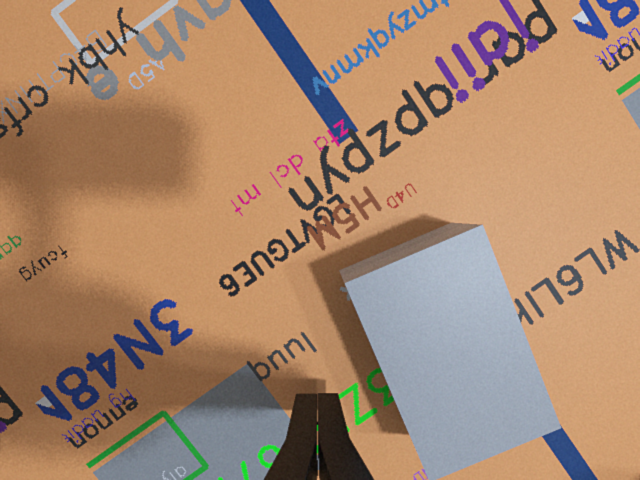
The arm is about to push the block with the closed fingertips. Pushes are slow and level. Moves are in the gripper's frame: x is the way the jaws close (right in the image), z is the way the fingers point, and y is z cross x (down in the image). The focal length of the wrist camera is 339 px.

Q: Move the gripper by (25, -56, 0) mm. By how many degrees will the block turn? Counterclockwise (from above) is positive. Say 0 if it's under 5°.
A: -23

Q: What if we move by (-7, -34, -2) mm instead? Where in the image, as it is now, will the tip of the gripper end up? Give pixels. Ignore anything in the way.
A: (301, 335)

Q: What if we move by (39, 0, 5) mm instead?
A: (402, 401)
